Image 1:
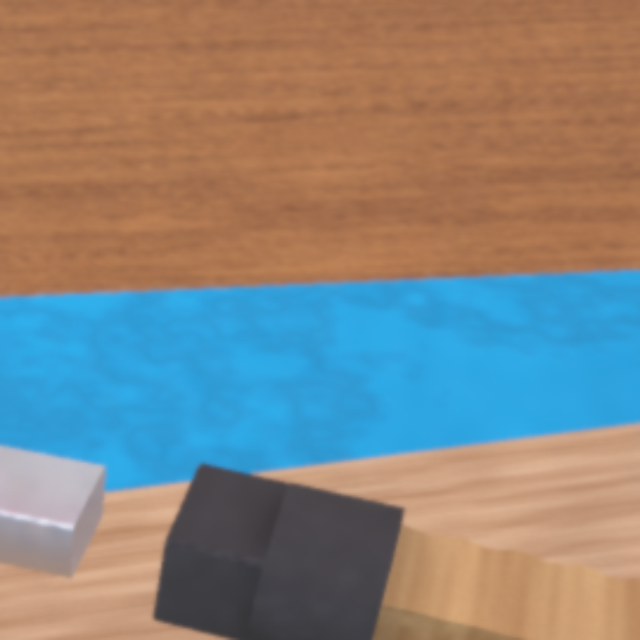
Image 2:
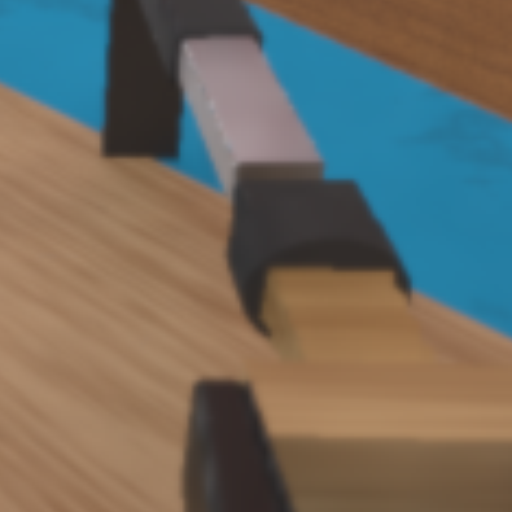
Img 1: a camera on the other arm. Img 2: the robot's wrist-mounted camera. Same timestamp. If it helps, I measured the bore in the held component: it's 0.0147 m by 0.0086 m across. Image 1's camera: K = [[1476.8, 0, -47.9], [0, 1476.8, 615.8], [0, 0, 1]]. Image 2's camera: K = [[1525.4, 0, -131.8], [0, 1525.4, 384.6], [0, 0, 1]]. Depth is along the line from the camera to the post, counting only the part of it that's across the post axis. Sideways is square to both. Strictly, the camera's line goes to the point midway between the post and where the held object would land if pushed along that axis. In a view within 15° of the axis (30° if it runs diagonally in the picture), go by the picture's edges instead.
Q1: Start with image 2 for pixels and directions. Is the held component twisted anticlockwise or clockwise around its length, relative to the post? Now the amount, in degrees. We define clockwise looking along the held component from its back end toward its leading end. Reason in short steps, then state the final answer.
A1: Across its leading end, its midline runs from (231, 213) to (351, 216)
Matched to the post, that would run from (231, 215) to (351, 214)
So it's rolled about 2° clockwise
Final answer: Clockwise, 2°
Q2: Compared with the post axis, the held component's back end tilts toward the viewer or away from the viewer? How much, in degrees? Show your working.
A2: If it were straight, the held component would be seen about 27° from end-on
It's seen about 29° from end-on
Its back end leans 29 - 27 = 2° away from the viewer, so its leading end points toward the viewer
Final answer: Away, 2°
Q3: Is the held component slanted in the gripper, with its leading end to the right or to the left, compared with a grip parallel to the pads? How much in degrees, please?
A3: Left, 1°
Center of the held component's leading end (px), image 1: (176, 540)
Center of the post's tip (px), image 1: (88, 521)
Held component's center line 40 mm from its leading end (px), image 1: (505, 619)
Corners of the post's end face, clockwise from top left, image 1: (106, 463), (102, 516), (70, 581), (73, 527)
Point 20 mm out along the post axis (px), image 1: (244, 554)
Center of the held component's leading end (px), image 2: (291, 214)
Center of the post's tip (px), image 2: (277, 186)
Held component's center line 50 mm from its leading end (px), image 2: (366, 388)
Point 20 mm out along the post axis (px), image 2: (302, 238)
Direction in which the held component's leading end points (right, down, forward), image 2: [0.04, -0.54, 0.84]
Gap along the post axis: 11.4 mm
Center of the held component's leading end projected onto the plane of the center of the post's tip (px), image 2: (277, 186)
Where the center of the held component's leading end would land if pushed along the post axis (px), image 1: (88, 521)
